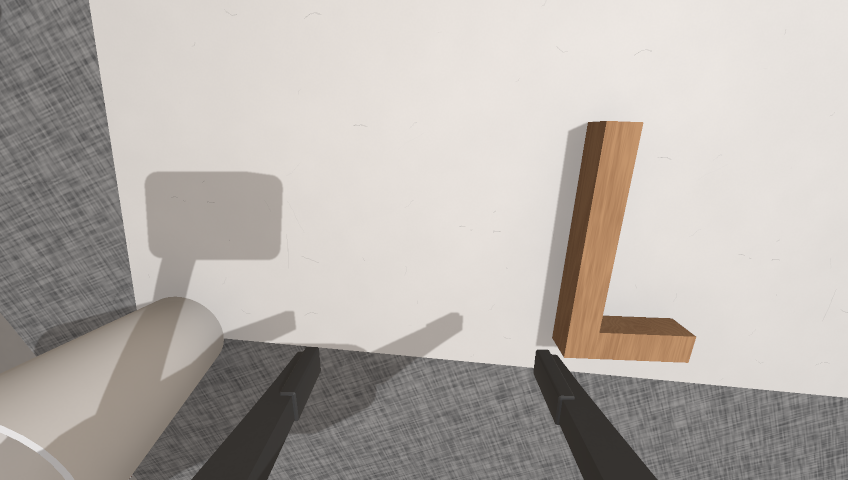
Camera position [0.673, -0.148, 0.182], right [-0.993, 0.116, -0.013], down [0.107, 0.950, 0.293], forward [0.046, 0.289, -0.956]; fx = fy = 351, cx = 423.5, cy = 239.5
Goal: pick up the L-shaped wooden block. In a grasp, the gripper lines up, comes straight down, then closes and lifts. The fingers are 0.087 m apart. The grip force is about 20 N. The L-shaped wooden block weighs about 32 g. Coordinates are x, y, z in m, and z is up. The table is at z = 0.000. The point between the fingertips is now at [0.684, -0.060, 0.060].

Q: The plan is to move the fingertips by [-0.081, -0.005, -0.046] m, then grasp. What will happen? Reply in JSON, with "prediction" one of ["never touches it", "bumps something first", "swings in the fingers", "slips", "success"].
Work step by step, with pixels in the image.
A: Open fingertips: [498, 280] and [667, 282]
Their height above the table: 0.014 m
Way in: clear.
The fingers overlap it by 0.006 m from their tips.
Width at the pads: 0.015 m
Once gripped, the pads press on it head-on.
Weight: about 32 g
Center of mass: [604, 274], 0.010 m horizontally from the middle of where it's gripped
The pads can hold that.
Answer: {"prediction": "success"}

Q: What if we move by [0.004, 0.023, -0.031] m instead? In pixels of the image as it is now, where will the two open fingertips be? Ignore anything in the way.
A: [339, 360] and [509, 363]
